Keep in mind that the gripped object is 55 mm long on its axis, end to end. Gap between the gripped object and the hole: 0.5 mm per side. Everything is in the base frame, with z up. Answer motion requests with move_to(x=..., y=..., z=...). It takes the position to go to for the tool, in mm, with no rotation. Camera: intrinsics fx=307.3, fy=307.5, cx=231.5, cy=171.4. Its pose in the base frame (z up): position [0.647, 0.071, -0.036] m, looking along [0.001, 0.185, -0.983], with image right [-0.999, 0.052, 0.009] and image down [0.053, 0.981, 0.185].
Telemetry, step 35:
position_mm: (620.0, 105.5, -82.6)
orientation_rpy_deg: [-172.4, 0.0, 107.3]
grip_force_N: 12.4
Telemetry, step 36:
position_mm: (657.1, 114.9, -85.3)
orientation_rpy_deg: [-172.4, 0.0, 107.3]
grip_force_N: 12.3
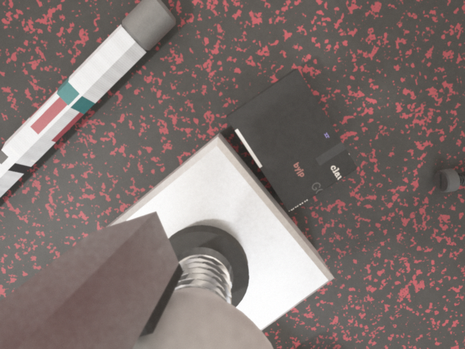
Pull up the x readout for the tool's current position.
657.1 mm
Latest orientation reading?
[-172.4, 0.0, 107.3]
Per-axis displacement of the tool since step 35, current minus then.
(37.1, 9.4, -2.7)
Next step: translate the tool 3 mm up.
move_to(x=657.1, y=114.9, z=-82.3)
